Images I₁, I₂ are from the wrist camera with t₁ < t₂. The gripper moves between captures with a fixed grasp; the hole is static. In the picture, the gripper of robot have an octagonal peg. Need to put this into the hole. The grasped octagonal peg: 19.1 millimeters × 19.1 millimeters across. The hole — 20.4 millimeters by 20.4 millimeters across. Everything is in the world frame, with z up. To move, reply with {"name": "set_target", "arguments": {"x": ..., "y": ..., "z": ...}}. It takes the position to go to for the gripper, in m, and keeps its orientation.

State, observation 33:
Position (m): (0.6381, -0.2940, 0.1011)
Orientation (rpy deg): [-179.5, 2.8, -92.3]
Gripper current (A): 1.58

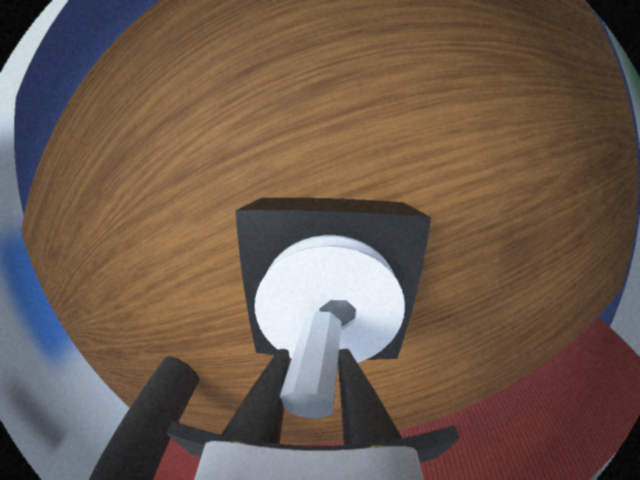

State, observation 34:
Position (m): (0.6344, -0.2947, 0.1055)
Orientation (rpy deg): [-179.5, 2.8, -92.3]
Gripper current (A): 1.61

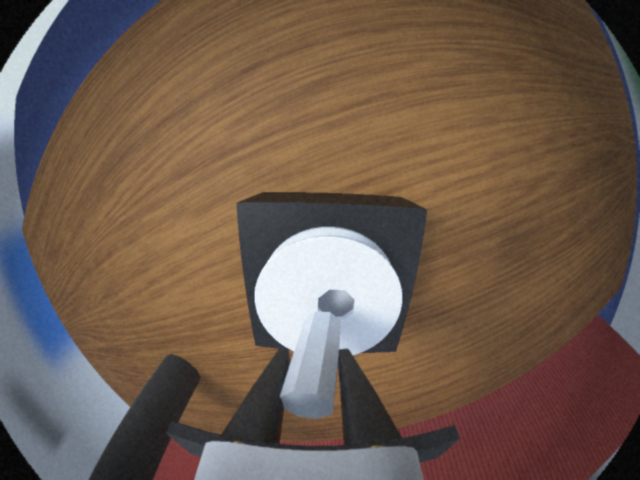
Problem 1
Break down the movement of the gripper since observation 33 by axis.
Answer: (-0.0037, -0.0007, 0.0044)
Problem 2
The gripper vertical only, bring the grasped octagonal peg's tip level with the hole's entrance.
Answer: {"name": "set_target", "arguments": {"x": 0.6344, "y": -0.2947, "z": 0.0931}}
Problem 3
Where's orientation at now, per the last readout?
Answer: [-179.5, 2.8, -92.3]
